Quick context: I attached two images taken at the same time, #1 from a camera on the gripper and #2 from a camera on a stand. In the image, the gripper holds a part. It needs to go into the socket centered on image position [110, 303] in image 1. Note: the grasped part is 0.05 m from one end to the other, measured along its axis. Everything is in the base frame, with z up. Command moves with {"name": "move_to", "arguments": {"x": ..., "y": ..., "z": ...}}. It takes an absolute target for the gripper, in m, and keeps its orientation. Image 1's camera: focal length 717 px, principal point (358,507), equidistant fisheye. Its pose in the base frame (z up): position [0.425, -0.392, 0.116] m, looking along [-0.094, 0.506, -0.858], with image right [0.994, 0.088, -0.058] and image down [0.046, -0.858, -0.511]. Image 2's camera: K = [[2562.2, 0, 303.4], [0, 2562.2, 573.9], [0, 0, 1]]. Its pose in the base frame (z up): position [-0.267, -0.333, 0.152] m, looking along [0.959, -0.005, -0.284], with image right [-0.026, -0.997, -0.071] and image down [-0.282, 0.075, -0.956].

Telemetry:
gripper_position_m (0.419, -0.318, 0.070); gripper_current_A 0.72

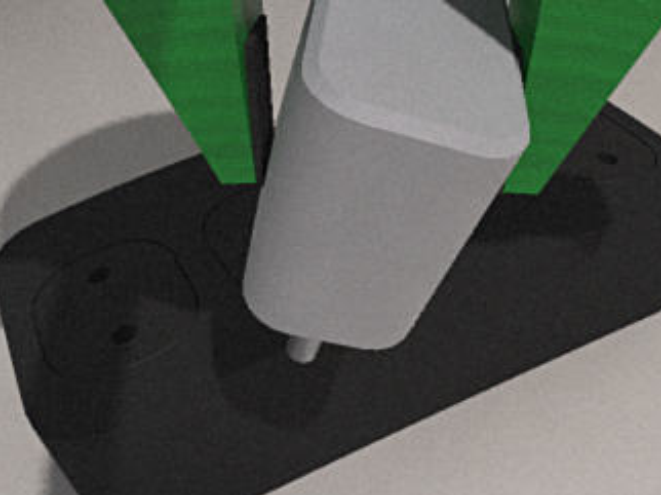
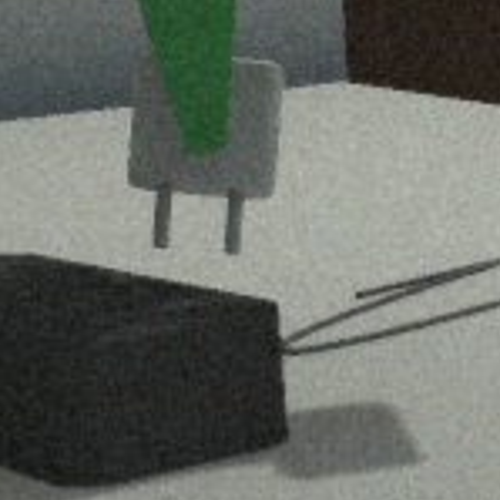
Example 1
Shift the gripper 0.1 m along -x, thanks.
{"name": "move_to", "arguments": {"x": 0.319, "y": -0.318, "z": 0.070}}
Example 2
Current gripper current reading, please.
0.72 A
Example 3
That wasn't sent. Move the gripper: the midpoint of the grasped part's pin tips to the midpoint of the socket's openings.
{"name": "move_to", "arguments": {"x": 0.381, "y": -0.308, "z": 0.061}}
